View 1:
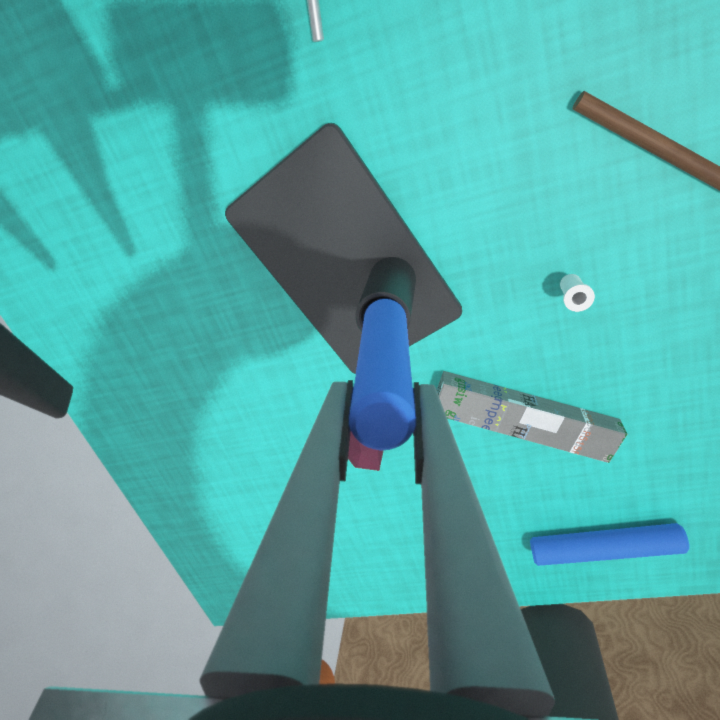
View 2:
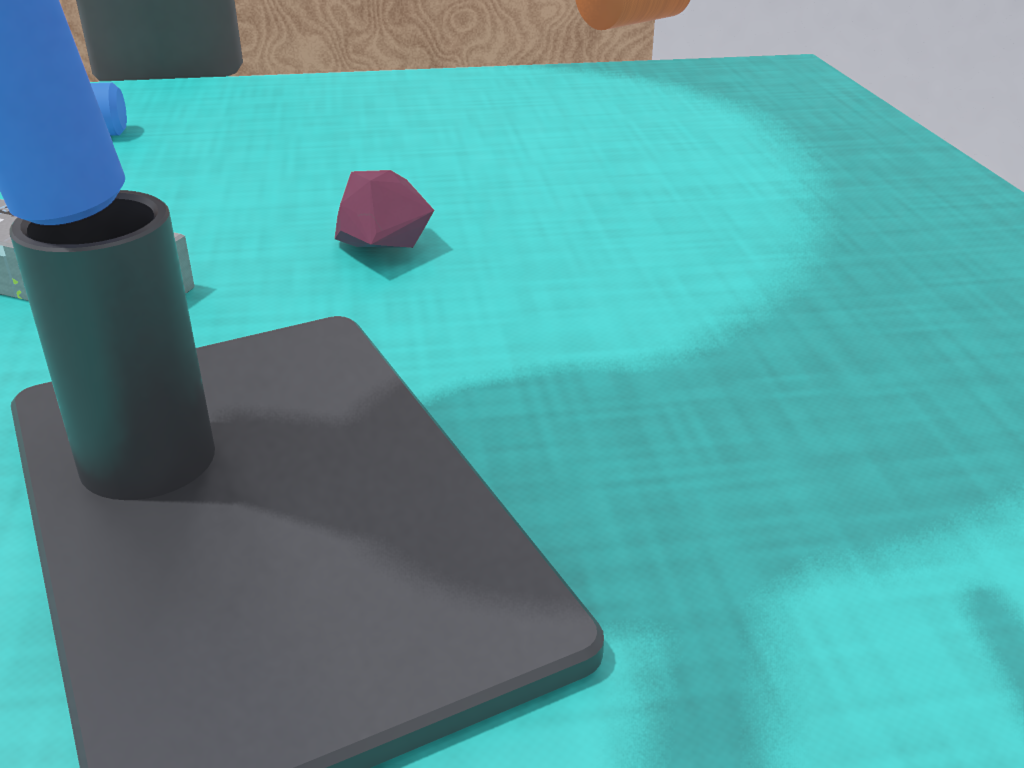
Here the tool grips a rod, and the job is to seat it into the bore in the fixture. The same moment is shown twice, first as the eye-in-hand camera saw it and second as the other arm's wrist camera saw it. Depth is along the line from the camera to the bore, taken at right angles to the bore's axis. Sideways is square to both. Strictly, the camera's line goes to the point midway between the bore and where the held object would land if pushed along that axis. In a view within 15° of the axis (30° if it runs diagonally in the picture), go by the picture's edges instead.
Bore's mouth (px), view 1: [382, 318]
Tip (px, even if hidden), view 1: [385, 317]
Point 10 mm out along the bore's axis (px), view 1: [379, 329]
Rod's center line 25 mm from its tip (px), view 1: [384, 340]
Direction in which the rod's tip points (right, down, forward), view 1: [0.05, -0.39, 0.92]
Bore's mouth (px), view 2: [90, 217]
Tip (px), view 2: [72, 202]
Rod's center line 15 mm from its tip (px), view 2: [29, 101]
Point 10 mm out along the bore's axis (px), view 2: [74, 149]
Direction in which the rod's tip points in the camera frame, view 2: [0.11, 0.78, 0.62]
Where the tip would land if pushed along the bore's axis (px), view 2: [76, 220]
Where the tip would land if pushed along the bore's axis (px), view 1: [385, 314]
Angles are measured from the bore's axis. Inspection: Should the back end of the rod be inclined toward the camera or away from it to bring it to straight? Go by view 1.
The back end should be inclined 8° away from the camera.
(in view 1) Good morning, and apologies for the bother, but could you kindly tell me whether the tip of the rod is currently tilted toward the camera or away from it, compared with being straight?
Away
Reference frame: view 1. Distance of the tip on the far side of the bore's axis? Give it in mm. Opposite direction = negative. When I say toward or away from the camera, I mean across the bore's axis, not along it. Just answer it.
-2
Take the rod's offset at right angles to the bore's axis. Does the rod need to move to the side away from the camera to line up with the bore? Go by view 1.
Yes
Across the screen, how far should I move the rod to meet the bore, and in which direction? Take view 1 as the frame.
1 mm to the left
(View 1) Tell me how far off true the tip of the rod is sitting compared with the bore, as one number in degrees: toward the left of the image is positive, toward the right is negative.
4°
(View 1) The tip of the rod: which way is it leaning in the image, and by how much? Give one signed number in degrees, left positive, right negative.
4°
